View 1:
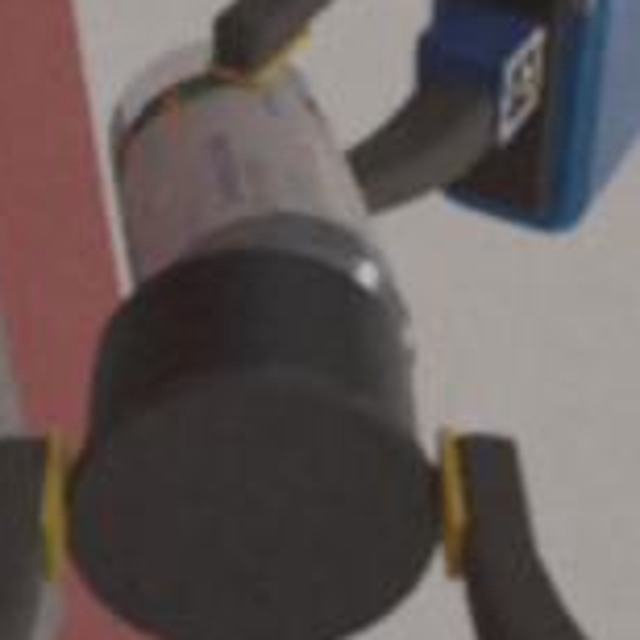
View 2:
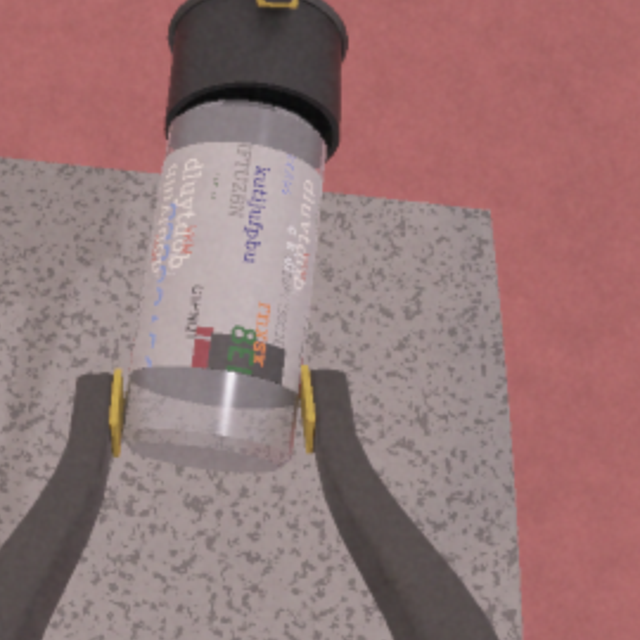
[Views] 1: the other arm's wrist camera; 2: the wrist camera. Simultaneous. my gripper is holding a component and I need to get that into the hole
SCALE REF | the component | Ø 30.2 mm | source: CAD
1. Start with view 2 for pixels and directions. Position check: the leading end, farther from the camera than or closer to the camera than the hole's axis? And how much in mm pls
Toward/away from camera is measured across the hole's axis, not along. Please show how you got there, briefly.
View 2: leading end at (248, 133), hole at (252, 135)
View 1: leading end at (286, 374), hole at (251, 381)
Let g be the gap along the axis, d the offset away from view 2's camera, and s the offset to the right in view 2
s ≈ -0.7 mm
In view 2 it looks -0.3 mm out along the axis: 0.83 g + 0.56 d = -0.3
In view 1 it looks 3.8 mm across the axis (right is positive): -1.0 d - 0.01 s = 3.8
Solving: g = 2.2 mm, d = -3.8 mm
So: closer, 3.8 mm

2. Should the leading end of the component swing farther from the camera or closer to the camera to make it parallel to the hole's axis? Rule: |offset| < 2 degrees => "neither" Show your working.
If it were straight, the component would be seen about 56° from end-on
It's seen about 64° from end-on
Its rear end leans 64 - 56 = 8° farther from the camera, so its leading end points closer to the camera
So: farther

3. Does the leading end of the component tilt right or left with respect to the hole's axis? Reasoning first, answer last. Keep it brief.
Leading end at (248, 133)
50 mm back along its center line: (213, 387)
If it were straight, that would be at (233, 377)
The difference has a component of 19.1 px left
At about 5.79 px/mm, that's 19.1 / 5.79 = 3.3 mm
Its rear end leans asin(3.3 / 50) = 4° that way, so its leading end points right
So: right

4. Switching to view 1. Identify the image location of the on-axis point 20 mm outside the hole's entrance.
(250, 279)

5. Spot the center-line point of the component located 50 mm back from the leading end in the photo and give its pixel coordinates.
(226, 173)

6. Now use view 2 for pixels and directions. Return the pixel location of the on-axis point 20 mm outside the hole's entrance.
(246, 224)

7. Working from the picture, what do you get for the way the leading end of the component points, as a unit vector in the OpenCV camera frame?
[0.13, -0.92, 0.37]

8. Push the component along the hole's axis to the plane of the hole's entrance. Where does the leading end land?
(249, 124)

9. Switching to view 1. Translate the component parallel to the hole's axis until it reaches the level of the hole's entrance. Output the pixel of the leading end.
(286, 385)

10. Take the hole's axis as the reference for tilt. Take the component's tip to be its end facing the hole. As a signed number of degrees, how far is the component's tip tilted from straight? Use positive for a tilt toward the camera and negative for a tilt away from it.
+4°

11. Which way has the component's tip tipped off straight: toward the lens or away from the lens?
Toward the lens, by 4°.
